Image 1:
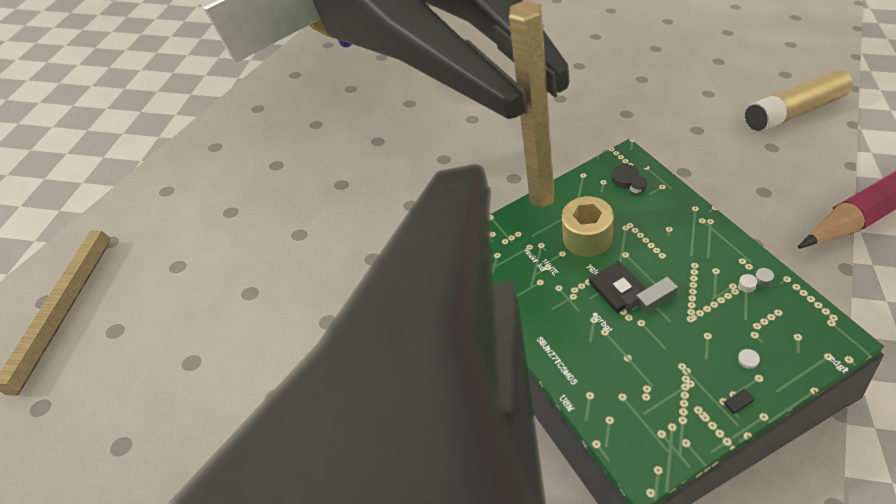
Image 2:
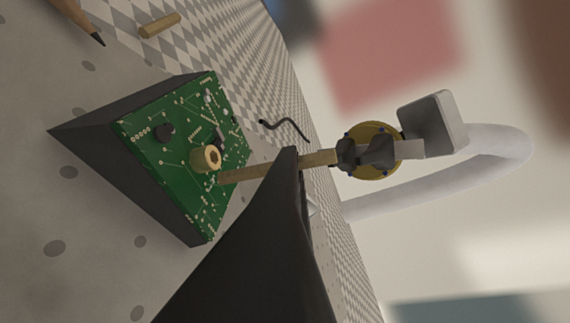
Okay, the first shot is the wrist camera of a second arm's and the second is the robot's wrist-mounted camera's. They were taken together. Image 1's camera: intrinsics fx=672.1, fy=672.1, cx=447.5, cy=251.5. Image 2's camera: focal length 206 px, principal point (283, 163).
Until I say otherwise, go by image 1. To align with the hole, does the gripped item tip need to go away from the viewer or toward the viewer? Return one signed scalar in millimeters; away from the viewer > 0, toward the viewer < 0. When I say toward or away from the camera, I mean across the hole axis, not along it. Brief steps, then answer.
Image 1: tip at (542, 198), hole at (587, 214)
Image 2: tip at (220, 178), hole at (214, 157)
Let g be the gap along the axis, d the offset away from image 1's camera, and s the offset to the right in image 1
s ≈ -10.9 mm
In image 1 it looks 4.1 mm out along the axis: 0.66 g + 0.75 d + 0.04 s = 4.1
In image 2 it looks 0.2 mm out along the axis: 0.84 g - 0.53 d + 0.06 s = 0.2
Solving: g = 3.1 mm, d = 3.3 mm
Answer: -3.3
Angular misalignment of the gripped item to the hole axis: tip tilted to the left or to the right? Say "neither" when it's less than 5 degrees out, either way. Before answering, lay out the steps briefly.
Tip at (542, 198)
50 mm back along its center line: (526, 23)
If it were straight, that would be at (526, 23)
The difference has a component of 0.0 px to the left
At about 5.22 px/mm, that's 0.0 / 5.22 = 0.0 mm
Its back end leans asin(0.0 / 50) = 0° that way
Answer: neither
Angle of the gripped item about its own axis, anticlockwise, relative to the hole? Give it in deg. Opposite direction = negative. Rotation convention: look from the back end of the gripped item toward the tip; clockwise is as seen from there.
23
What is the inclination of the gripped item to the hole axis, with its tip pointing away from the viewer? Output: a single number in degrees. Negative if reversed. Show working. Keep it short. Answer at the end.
Tip at (542, 198)
50 mm back along its center line: (526, 23)
If it were straight, that would be at (526, 23)
The difference has a component of 0.0 px toward the viewer
At about 2.99 px/mm, that's 0.0 / 2.99 = 0.0 mm
Its back end leans asin(0.0 / 50) = 0° that way
Answer: 0
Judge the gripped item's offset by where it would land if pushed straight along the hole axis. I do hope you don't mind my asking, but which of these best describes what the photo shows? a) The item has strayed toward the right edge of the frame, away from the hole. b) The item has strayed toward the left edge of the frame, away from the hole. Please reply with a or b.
b
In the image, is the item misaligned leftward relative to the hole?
Yes
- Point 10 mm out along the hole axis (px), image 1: (586, 186)
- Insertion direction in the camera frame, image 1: [0.17, 0.62, 0.77]
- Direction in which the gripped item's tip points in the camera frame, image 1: [0.17, 0.62, 0.77]
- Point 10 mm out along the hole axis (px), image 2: (232, 152)
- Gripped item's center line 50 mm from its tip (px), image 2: (328, 157)
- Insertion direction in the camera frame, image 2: [-0.95, 0.19, 0.25]
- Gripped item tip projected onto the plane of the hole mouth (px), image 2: (214, 180)
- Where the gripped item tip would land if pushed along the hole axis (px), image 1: (542, 207)
